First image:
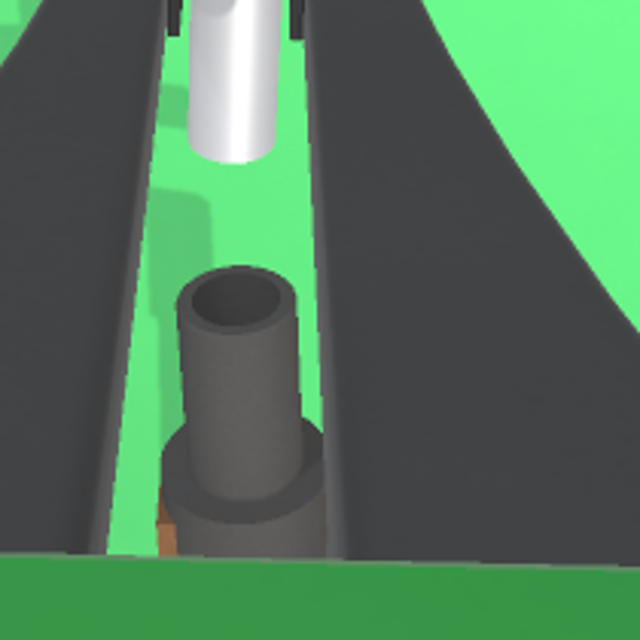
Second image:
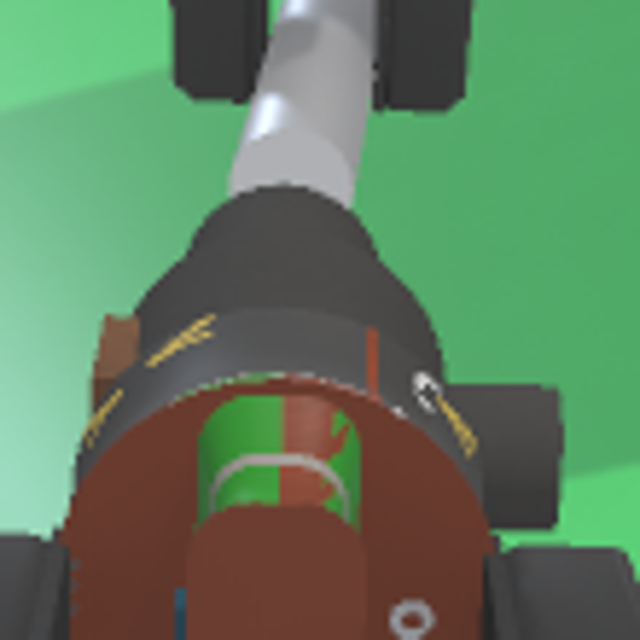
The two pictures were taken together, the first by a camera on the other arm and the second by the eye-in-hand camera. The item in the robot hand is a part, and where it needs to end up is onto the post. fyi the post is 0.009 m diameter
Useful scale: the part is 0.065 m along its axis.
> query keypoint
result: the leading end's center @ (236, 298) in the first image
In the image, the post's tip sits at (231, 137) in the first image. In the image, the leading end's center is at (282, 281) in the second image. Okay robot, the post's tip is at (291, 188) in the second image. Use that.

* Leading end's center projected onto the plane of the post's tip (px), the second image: (306, 176)
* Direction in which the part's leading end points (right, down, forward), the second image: [-0.02, -0.43, 0.90]
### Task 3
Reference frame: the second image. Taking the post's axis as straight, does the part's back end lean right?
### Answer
Yes
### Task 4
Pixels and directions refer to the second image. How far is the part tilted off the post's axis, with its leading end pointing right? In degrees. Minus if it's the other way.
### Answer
-3
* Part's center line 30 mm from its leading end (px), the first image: (248, 517)
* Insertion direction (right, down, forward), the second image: [0.07, -0.50, 0.86]
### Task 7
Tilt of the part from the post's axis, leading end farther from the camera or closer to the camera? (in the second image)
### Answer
Farther
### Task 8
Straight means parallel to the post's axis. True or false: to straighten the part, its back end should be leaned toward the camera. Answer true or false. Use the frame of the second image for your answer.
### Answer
false
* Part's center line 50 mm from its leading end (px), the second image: (276, 579)
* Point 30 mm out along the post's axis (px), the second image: (251, 353)
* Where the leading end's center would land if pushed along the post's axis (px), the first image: (241, 143)
